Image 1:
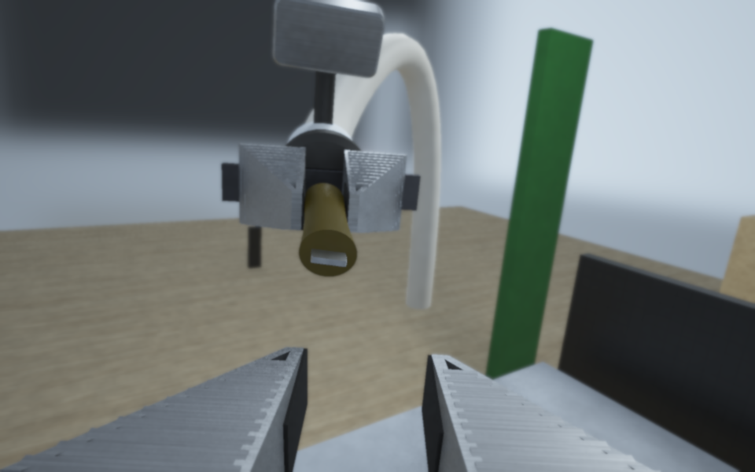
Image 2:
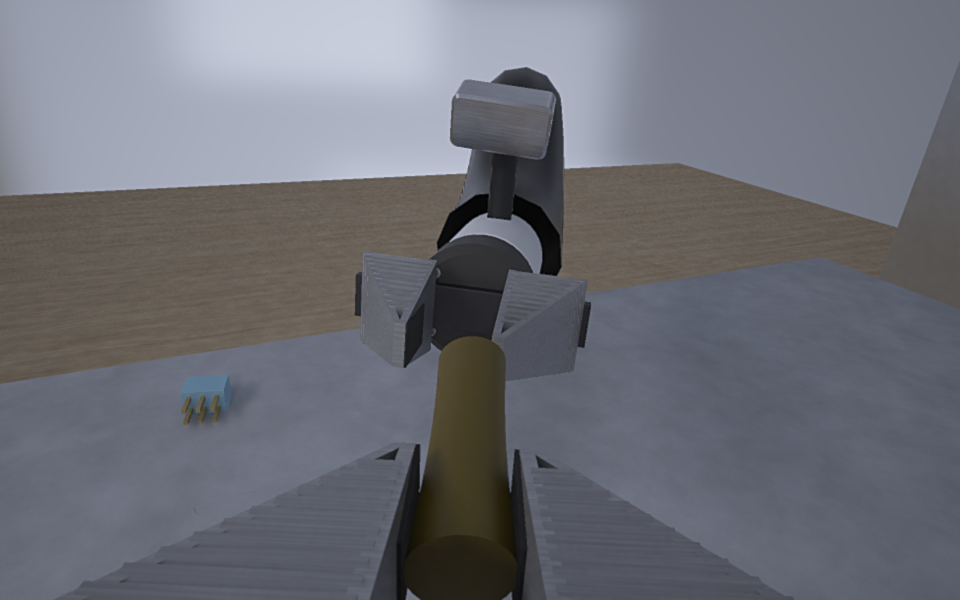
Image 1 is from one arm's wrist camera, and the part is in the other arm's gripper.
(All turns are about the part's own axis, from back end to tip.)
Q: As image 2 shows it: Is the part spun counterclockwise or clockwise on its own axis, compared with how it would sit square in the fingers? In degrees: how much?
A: Counterclockwise, 6°
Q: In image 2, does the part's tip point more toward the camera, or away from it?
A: Away
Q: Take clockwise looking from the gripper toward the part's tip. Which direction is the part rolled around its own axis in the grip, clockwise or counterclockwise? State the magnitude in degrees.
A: Counterclockwise, 6°
